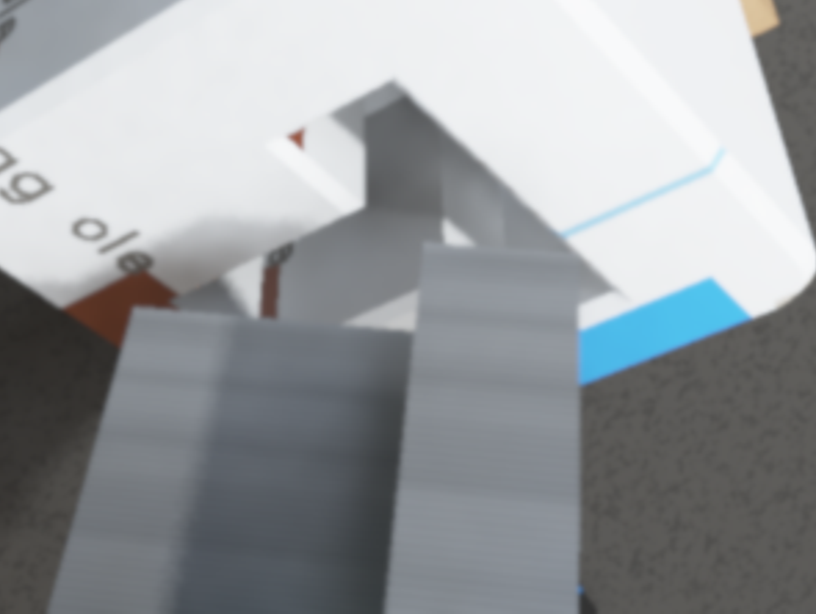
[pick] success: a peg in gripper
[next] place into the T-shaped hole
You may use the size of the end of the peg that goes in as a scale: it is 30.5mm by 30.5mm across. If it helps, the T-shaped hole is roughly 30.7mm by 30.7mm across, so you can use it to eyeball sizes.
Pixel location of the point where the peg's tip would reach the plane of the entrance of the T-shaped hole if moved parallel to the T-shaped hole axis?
(353, 231)

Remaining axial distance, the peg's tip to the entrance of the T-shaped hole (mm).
12.5 mm

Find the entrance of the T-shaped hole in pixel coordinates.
(353, 276)

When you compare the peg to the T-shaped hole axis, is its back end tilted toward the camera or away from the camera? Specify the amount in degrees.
Away, 1.1°

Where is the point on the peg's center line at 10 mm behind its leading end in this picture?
(333, 501)

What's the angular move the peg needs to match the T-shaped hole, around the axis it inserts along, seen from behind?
35.0 degrees counterclockwise

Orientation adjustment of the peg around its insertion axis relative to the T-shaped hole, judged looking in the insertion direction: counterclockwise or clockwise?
counterclockwise

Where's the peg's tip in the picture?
(351, 369)

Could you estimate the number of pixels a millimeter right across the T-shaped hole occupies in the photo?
12.3

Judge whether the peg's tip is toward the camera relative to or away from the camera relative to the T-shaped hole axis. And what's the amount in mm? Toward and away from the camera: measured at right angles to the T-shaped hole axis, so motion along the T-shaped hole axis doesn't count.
Toward, 5.7 mm

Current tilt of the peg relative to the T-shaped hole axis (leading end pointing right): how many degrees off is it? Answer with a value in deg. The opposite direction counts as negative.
6.5

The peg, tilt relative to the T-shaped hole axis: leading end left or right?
Right
